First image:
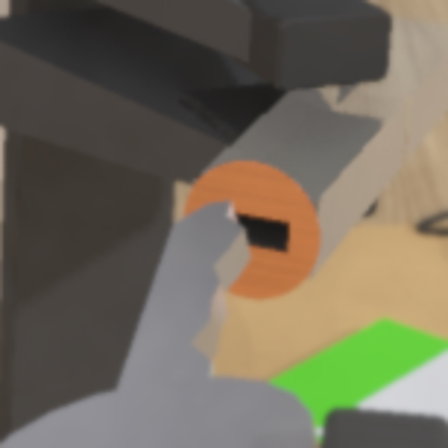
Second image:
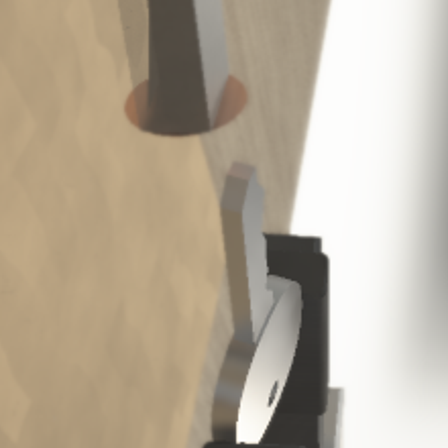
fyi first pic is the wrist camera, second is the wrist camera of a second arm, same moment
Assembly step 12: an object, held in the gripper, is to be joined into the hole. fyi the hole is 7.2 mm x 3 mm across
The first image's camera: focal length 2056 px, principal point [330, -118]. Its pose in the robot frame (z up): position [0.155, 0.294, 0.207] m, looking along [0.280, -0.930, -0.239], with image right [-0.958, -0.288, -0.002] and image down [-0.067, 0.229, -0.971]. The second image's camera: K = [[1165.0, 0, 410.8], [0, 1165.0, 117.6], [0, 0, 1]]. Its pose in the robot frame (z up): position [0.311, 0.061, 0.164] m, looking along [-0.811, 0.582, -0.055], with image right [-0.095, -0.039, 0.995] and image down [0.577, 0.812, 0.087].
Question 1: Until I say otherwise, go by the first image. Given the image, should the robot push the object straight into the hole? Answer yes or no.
No. Tilt the object's rear end 12° left and 5° up in the image, pivoting on its leading end. Roll it 15° clockwise, as seen from its rear end. Shift the object 0.8 mm left and 4.9 mm down in the image. Then slide it straight in.

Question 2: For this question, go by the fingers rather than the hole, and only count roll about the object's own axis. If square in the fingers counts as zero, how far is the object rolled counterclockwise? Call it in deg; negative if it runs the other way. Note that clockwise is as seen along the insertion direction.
15
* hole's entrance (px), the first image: [251, 230]
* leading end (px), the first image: [222, 216]
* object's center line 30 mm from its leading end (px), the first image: [169, 399]
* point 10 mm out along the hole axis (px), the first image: [212, 271]
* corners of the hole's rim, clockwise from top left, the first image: [213, 208], [290, 221], [288, 253], [211, 239]
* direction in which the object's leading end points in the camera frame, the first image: [0.07, -0.27, 0.96]
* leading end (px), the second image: [241, 170]
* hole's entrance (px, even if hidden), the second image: [186, 100]
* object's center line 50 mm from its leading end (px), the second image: [261, 390]
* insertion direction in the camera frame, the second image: [0.00, -0.82, -0.58]
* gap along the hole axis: 9.7 mm
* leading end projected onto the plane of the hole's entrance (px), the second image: [233, 98]
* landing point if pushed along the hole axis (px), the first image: [259, 179]
